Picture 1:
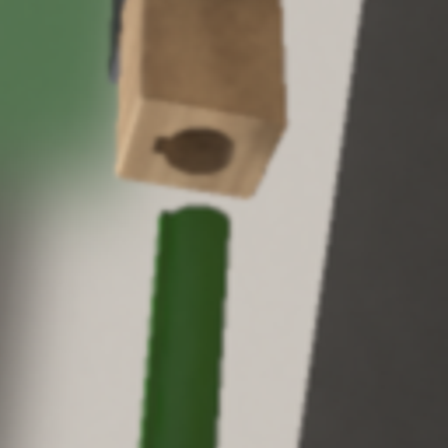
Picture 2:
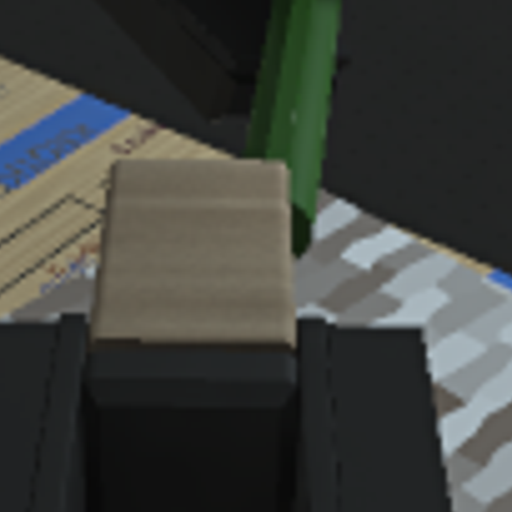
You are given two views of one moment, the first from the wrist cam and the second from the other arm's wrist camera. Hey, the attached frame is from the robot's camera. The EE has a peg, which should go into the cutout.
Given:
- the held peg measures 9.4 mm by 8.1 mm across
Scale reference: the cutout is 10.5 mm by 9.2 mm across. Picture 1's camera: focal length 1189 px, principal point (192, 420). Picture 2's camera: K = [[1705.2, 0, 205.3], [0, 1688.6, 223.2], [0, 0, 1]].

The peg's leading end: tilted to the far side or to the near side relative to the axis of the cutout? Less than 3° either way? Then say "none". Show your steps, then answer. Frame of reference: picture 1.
Leading end at (200, 221)
20 mm back along its center line: (190, 360)
If it were straight, that would be at (200, 354)
The difference has a component of 7.4 px to the far side
At about 4.16 px/mm, that's 7.4 / 4.16 = 1.8 mm
Its back end leans asin(1.8 / 20) = 5° that way, so its leading end points to the near side
=> Near side
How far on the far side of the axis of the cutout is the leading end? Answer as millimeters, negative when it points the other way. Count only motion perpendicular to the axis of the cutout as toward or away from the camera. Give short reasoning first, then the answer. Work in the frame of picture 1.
Picture 1: leading end at (200, 221), cutout at (199, 151)
Picture 2: leading end at (271, 231), cutout at (198, 244)
Let g be the gap along the axis, d the offset away from picture 1's camera, and s the offset to the right in picture 1
s ≈ 0.0 mm
In picture 1 it looks 8.8 mm out along the axis: 0.76 g + 0.65 d = 8.8
In picture 2 it looks 7.0 mm across the axis (right is positive): 0.97 d - 0.23 s = 7.0
Solving: g = 5.4 mm, d = 7.2 mm
=> +7.2
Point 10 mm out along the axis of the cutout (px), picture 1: (199, 215)
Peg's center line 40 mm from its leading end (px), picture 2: (301, 41)
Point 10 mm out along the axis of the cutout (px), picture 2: (200, 190)
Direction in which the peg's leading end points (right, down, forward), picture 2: [-0.12, 0.55, -0.83]
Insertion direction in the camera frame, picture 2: [-0.02, 0.53, -0.85]
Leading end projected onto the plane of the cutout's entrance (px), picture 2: (272, 262)
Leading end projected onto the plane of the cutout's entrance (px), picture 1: (199, 188)
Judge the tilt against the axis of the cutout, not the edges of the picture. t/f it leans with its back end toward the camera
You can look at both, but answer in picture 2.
true
